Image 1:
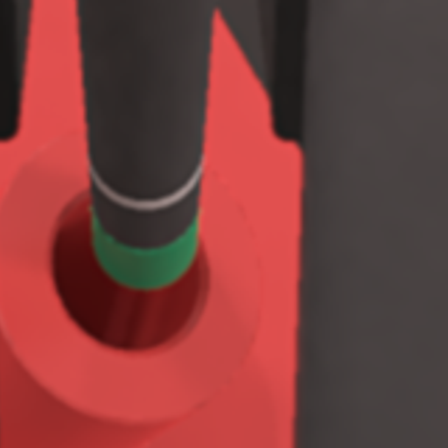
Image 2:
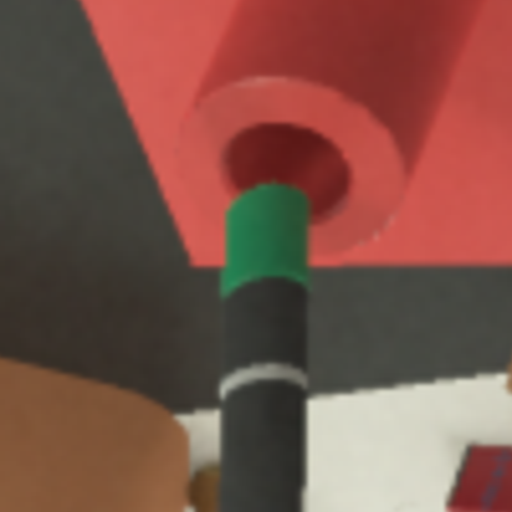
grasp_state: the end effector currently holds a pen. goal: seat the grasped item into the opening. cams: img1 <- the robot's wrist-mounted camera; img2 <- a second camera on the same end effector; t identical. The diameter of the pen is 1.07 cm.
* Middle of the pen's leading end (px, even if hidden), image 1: (145, 238)
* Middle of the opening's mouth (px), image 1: (129, 266)
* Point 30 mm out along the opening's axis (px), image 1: (241, 165)
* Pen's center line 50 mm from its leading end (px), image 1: (145, 41)
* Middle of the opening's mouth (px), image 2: (285, 177)
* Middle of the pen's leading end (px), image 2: (267, 205)
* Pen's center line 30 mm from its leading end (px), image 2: (263, 417)
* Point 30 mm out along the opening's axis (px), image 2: (199, 376)
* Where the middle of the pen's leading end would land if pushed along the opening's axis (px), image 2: (275, 185)
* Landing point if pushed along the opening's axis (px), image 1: (135, 248)
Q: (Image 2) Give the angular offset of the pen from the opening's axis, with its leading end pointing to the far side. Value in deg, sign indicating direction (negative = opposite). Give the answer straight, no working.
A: 1
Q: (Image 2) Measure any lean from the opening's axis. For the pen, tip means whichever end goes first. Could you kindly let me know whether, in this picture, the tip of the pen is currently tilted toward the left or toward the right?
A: The tip is tilted toward the left.
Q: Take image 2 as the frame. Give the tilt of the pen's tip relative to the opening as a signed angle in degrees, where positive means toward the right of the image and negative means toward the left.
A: -20°
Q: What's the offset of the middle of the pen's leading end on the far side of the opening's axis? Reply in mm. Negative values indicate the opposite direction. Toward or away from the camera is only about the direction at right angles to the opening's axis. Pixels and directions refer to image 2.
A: 1.9
